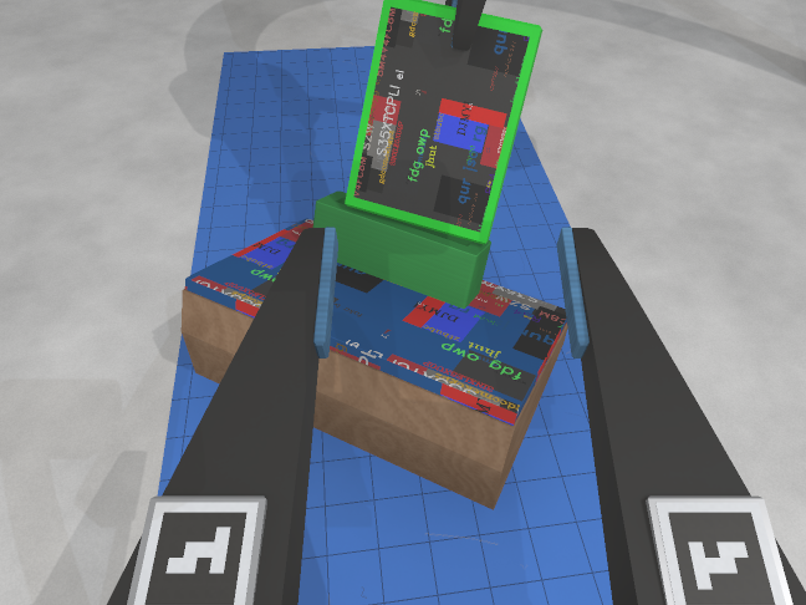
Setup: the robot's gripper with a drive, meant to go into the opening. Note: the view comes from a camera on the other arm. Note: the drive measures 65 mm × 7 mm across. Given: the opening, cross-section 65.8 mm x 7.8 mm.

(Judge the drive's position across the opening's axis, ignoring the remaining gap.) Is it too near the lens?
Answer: Yes
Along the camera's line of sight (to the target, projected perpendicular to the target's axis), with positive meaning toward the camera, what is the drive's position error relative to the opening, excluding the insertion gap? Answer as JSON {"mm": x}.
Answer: {"mm": 5.5}
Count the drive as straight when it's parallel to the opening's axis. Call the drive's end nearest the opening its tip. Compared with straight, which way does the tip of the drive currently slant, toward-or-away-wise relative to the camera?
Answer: Toward the camera
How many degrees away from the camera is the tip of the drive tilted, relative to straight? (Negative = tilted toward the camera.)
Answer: -8°
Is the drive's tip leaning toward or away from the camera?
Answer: It's leaning toward the camera.
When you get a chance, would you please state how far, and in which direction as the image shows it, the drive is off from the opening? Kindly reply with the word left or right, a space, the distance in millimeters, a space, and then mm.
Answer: right 5.8 mm
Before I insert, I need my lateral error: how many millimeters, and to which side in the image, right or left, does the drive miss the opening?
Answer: 5.8 mm, right
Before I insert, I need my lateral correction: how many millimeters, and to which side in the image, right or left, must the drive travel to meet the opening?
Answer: 5.8 mm, left
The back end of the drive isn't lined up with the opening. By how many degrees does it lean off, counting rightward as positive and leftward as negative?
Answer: +2°
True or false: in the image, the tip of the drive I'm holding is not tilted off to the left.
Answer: False
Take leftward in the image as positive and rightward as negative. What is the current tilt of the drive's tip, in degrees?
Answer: 2°
